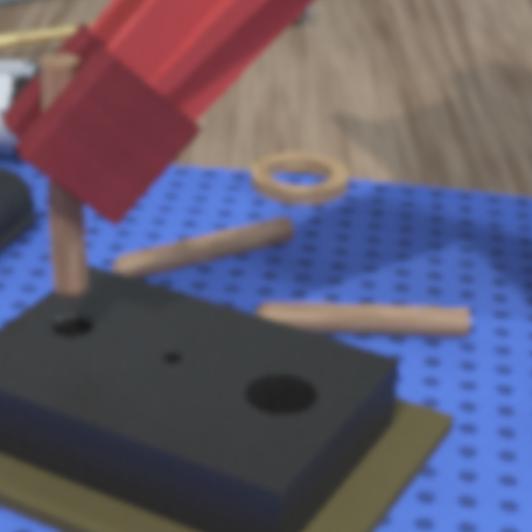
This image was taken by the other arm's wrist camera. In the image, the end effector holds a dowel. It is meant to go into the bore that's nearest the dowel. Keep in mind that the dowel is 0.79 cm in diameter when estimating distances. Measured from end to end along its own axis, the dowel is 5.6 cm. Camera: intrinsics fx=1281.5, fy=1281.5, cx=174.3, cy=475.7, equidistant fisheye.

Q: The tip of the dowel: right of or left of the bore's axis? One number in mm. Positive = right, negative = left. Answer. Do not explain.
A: 0.1
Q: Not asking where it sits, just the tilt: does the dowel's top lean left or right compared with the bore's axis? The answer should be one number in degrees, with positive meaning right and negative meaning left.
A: 0.3
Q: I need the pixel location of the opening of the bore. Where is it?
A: (72, 325)
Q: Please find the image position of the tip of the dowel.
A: (71, 295)
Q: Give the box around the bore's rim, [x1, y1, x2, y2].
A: [52, 315, 92, 335]
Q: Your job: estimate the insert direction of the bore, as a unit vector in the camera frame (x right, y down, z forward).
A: [0.01, 0.79, 0.61]
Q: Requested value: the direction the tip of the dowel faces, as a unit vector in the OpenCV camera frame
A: [0.00, 0.78, 0.62]
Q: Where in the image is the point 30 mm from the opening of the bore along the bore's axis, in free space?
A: (65, 208)
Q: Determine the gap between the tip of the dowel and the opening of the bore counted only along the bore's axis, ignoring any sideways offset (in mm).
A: 9.5 mm
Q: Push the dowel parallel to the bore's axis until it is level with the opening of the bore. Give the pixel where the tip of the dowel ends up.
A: (73, 331)
